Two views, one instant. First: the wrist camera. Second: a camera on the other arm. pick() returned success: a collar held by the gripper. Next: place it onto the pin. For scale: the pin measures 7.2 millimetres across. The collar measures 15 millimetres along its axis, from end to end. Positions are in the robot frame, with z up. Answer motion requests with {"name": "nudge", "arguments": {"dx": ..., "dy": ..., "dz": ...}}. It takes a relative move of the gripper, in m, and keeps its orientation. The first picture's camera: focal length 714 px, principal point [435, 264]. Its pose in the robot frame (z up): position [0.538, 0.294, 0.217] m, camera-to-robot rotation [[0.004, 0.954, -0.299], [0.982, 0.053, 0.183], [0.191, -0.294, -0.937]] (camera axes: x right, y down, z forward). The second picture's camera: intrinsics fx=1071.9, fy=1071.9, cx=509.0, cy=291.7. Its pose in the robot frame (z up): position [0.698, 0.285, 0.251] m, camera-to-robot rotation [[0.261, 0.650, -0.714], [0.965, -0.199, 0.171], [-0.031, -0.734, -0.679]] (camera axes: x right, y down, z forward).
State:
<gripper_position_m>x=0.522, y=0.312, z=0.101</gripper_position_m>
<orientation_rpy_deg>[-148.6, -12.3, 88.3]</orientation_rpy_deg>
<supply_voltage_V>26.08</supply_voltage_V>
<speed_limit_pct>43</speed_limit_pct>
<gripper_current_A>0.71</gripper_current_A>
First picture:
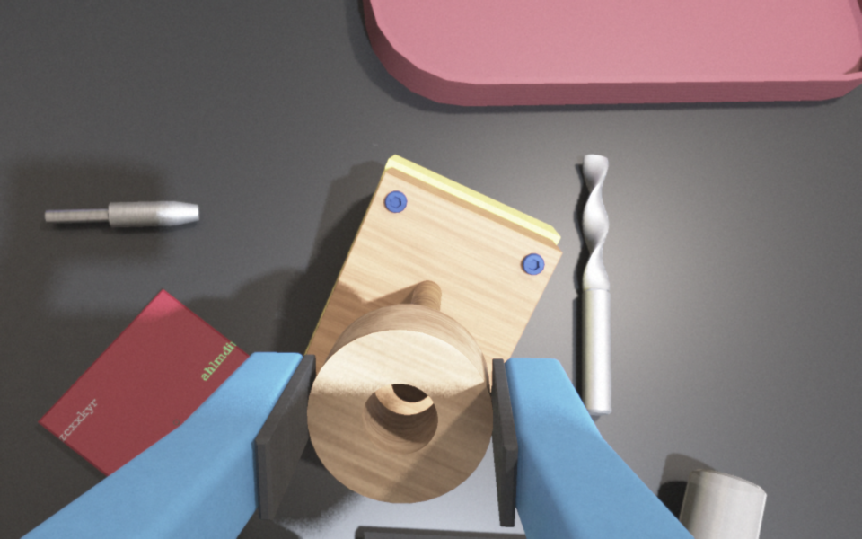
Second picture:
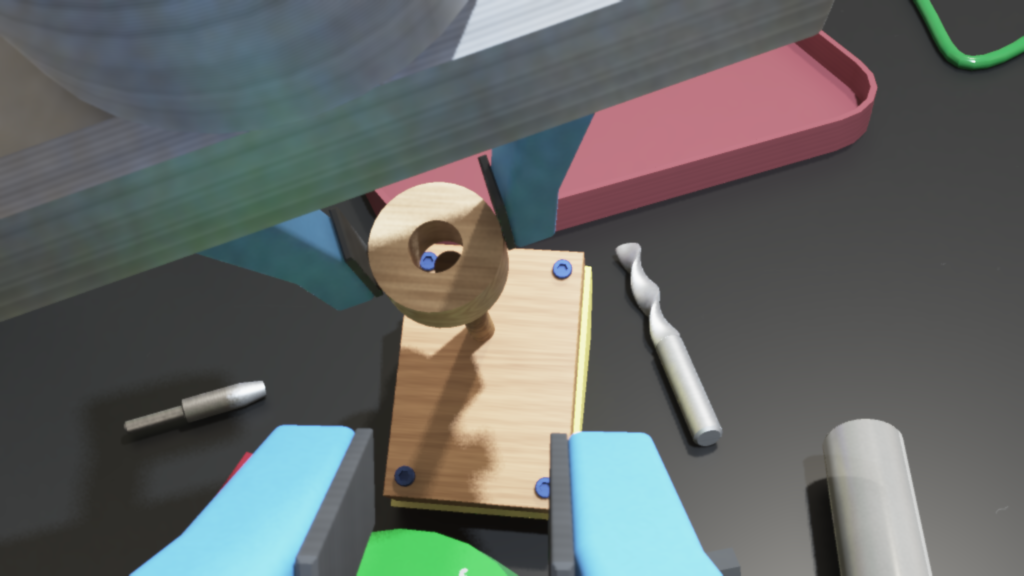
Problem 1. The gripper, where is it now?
x=0.522, y=0.312, z=0.101
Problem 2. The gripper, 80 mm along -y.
{"name": "nudge", "arguments": {"dx": 0.000, "dy": -0.080, "dz": 0.000}}
